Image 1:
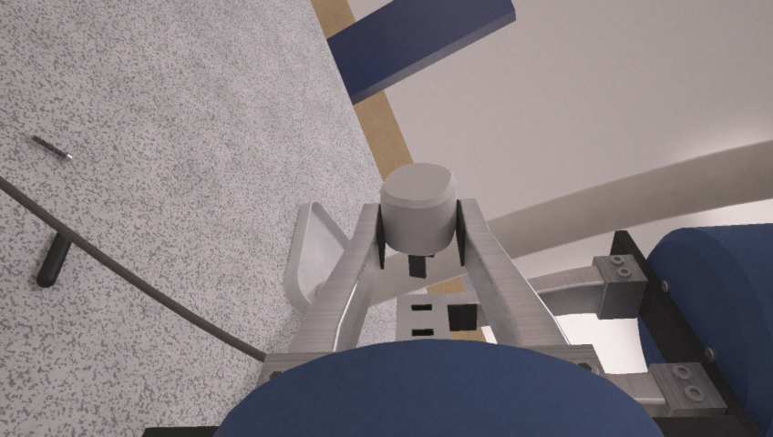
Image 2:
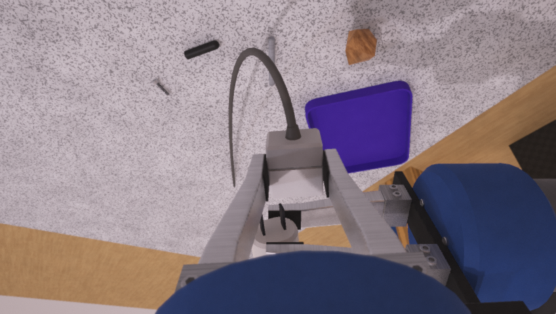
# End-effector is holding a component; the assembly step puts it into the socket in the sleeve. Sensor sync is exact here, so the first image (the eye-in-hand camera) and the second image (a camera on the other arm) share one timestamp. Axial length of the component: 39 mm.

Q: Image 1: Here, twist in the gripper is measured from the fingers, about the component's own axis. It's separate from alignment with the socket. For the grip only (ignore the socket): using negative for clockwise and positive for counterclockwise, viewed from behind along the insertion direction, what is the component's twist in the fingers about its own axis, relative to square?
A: -17°
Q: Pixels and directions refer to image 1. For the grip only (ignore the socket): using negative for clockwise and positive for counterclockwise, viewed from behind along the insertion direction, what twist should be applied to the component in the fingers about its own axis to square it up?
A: 17°
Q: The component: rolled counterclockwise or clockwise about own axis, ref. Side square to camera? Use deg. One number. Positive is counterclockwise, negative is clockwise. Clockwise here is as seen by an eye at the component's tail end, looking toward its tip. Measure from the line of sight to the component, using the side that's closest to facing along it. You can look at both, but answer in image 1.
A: -17
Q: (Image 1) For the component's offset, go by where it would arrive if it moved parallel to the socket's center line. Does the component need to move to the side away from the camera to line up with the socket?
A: No
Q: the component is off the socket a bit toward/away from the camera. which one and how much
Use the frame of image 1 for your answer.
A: away, 15.5 mm
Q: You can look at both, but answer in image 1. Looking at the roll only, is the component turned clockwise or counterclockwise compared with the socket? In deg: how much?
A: 17 degrees clockwise
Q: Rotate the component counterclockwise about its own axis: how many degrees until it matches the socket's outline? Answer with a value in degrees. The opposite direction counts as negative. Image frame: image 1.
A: 17
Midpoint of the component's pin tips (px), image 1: (422, 266)
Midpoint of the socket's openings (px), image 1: (422, 319)
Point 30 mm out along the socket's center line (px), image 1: (419, 259)
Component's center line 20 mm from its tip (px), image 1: (420, 225)
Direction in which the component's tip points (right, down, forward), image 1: [0.08, 0.81, 0.58]
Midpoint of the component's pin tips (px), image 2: (270, 208)
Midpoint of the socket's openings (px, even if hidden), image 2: (296, 186)
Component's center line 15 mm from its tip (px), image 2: (273, 228)
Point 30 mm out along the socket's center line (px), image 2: (299, 228)
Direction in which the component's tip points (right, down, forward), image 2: [-0.08, -0.87, -0.49]
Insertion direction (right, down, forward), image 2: [-0.08, -0.87, -0.49]
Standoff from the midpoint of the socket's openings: 13.5 mm
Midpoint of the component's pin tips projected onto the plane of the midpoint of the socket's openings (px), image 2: (268, 189)
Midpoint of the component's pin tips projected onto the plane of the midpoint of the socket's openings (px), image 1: (423, 291)
